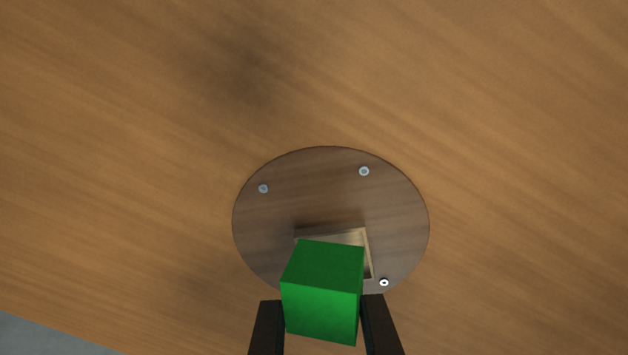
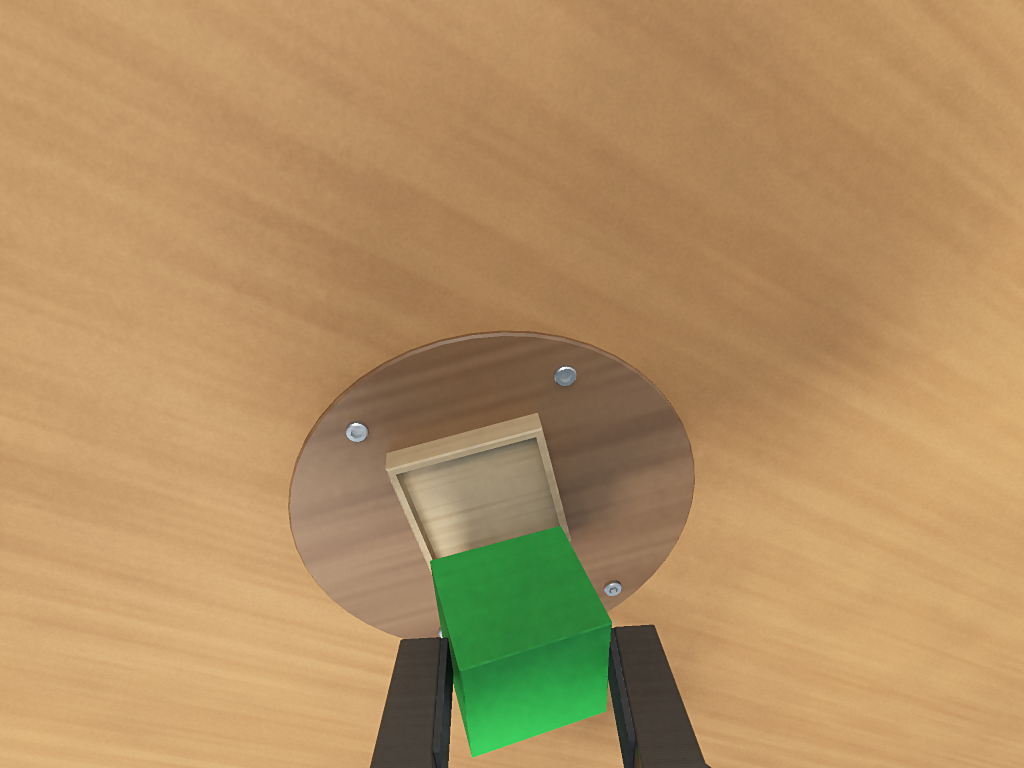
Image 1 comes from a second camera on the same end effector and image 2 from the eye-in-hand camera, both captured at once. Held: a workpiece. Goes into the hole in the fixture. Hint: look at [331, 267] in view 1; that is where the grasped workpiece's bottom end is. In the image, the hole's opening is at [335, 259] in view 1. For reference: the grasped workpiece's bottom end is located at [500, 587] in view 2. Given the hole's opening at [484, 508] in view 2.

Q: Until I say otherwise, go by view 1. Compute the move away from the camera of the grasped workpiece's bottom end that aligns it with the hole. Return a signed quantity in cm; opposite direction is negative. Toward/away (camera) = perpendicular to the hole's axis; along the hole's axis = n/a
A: 0.95
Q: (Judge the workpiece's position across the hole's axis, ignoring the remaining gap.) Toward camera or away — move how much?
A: 9.5 mm away from the camera.
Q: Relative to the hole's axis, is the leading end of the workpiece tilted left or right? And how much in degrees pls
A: 11° right
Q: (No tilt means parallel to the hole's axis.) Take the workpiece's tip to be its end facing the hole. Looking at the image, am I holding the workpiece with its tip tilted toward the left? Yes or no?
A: No
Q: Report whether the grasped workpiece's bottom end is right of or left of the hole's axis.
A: Left
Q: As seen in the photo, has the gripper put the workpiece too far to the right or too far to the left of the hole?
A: It has put it too far to the left.
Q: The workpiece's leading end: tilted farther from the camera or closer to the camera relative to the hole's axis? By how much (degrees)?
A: 2° farther
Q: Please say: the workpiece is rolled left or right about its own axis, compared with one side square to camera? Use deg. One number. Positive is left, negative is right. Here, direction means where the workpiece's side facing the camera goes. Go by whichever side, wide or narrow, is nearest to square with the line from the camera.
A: 13
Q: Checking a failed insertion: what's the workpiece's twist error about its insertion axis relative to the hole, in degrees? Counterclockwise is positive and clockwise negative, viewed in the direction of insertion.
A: -10°
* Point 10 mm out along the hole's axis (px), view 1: [335, 275]
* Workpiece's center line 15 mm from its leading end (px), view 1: [324, 294]
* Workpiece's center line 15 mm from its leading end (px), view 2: [522, 646]
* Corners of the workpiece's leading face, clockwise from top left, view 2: [429, 559], [560, 524], [560, 611], [443, 646]
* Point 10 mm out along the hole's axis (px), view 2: [488, 540]
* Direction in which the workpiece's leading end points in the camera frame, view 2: [-0.30, -0.50, 0.81]
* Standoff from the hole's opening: 1.45 cm
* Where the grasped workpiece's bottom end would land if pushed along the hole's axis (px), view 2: [493, 539]
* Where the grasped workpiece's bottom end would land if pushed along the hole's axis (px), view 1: [332, 244]
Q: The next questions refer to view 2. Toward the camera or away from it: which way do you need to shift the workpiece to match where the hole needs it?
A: Toward
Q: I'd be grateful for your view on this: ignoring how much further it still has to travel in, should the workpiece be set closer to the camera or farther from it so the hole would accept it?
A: closer
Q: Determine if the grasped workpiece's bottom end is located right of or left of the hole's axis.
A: Right
